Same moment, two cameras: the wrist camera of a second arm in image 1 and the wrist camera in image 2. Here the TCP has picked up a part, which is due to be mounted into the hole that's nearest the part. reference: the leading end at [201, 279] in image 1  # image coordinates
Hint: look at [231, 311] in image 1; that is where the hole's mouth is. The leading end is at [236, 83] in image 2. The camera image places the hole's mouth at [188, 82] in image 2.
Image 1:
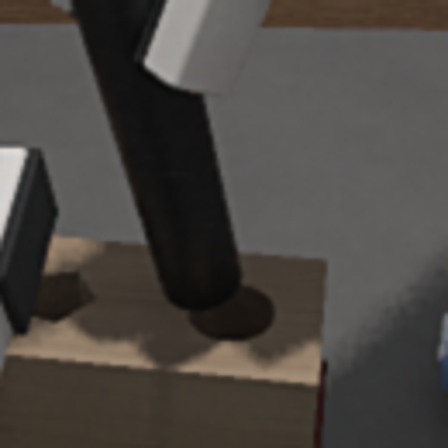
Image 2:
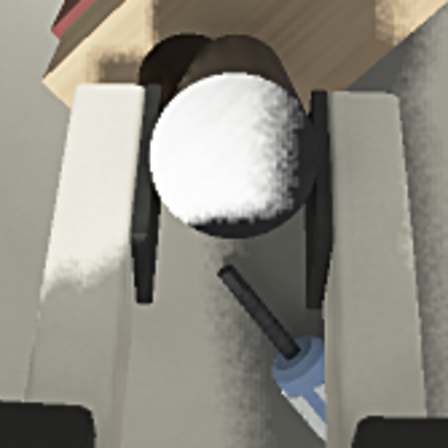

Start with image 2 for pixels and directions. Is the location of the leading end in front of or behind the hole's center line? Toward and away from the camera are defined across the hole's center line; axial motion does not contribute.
In front
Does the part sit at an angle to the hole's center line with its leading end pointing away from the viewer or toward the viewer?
Away
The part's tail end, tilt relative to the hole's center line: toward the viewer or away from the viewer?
Toward
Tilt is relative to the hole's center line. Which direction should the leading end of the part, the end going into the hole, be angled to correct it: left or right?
left
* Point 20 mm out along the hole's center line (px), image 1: [232, 225]
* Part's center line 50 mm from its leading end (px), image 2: [235, 126]
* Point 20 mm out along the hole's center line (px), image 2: [186, 126]
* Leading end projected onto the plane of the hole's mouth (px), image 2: [236, 76]
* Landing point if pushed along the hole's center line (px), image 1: [202, 293]
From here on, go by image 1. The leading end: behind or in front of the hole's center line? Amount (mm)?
Behind, 5.4 mm
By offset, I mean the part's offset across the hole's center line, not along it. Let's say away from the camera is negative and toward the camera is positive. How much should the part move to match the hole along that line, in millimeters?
+5.4 mm
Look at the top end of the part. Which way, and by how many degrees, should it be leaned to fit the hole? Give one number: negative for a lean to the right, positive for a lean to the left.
-9.2°
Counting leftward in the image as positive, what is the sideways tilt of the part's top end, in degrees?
9.2°
